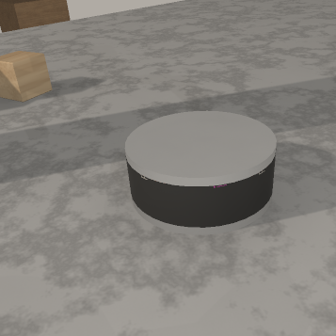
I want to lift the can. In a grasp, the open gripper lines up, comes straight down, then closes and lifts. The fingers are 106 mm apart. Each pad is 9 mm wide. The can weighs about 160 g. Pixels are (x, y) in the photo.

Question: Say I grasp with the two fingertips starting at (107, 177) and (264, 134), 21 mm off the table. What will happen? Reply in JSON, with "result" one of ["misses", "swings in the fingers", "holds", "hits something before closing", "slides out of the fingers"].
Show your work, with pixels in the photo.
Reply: Way in: clear.
The fingers overlap it by 14 mm from their tips.
Width at the pads: 84 mm
Once gripped, the pads press on it about 10° from head-on.
Weight: about 160 g
Center of mass: (200, 165), 9 mm horizontally from the middle of where it's gripped
The pads can hold that.
Answer: {"result": "holds"}
